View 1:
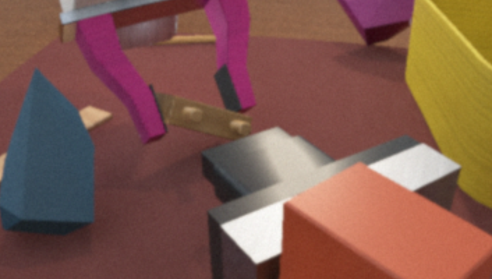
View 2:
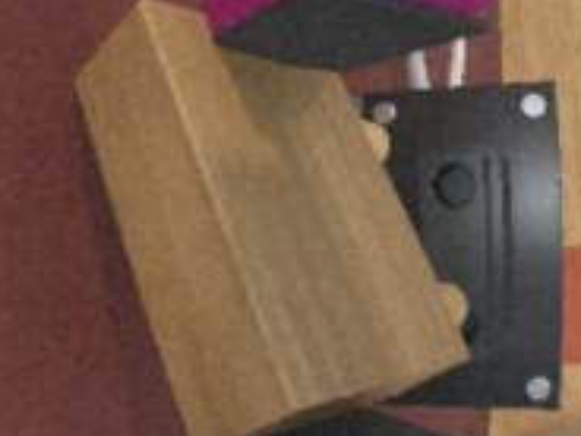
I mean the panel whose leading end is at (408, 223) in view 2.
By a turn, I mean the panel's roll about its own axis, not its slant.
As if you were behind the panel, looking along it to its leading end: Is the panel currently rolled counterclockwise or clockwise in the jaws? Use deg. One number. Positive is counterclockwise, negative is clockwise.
30
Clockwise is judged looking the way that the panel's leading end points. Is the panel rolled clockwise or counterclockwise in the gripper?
Counterclockwise
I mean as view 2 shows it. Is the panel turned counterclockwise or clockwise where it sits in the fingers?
Counterclockwise
